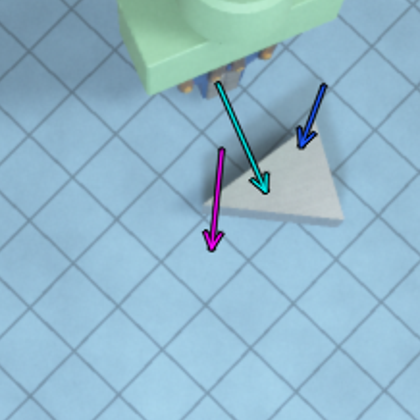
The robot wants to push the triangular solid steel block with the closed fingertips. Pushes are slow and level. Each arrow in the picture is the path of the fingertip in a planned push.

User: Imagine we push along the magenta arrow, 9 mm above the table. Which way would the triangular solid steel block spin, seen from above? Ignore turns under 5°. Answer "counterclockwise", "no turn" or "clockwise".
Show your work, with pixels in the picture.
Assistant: The push goes from (221, 149) to (211, 248).
In the picture, it goes mostly down.
The center of mass is at (285, 186).
The push's line passes left of the center of mass.
Pushing down, left of the center of mass, turns it counterclockwise.
Answer: counterclockwise
